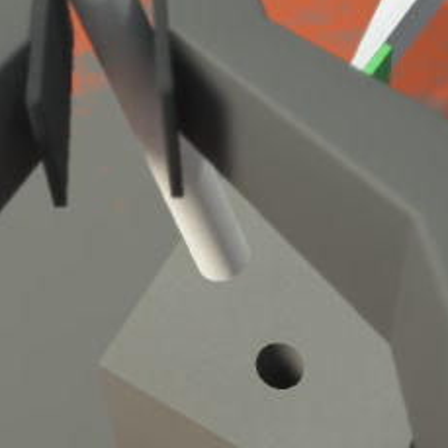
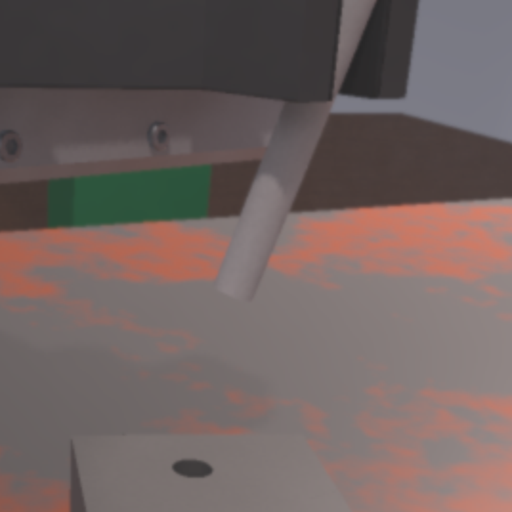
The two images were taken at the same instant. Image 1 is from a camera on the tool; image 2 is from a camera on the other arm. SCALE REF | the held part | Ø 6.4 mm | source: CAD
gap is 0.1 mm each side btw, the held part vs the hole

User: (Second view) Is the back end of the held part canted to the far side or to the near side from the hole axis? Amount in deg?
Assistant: 6° to the far side

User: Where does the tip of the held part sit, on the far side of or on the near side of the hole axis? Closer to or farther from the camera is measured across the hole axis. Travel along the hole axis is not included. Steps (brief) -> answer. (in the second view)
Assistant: The second view: tip at [232, 293], hole at [192, 468]
The first view: tip at [224, 258], hole at [279, 365]
Let g be the gap along the axis, d the offset away from the second view's camera, and s the offset to the right in the second view
s ≈ 3.6 mm
In the second view it looks 26.9 mm out along the axis: 0.89 g + 0.45 d - 0.01 s = 26.9
In the first view it looks 10.9 mm out along the axis: 0.48 g - 0.69 d + 0.54 s = 10.9
Solving: g = 27.2 mm, d = 6.0 mm
So: Far side

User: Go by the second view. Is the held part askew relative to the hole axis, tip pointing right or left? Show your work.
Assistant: Tip at [232, 293]
30 mm back along its center line: [314, 90]
If it were straight, that would be at [255, 75]
The difference has a component of 61.0 px right
At about 7.26 px/mm, that's 61.0 / 7.26 = 8.4 mm
Its back end leans asin(8.4 / 30) = 16° that way, so its tip points left
So: Left

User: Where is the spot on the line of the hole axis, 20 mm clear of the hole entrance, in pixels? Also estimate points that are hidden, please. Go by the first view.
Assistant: [280, 279]

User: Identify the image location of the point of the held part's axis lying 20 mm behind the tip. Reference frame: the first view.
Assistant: [166, 132]

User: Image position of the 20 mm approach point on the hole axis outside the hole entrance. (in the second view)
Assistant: [203, 349]

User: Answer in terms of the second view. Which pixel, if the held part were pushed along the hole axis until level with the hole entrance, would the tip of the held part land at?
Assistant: [215, 454]

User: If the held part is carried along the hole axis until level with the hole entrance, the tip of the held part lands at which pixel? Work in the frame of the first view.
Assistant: [231, 378]

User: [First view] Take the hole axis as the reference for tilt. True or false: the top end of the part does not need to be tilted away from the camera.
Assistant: True
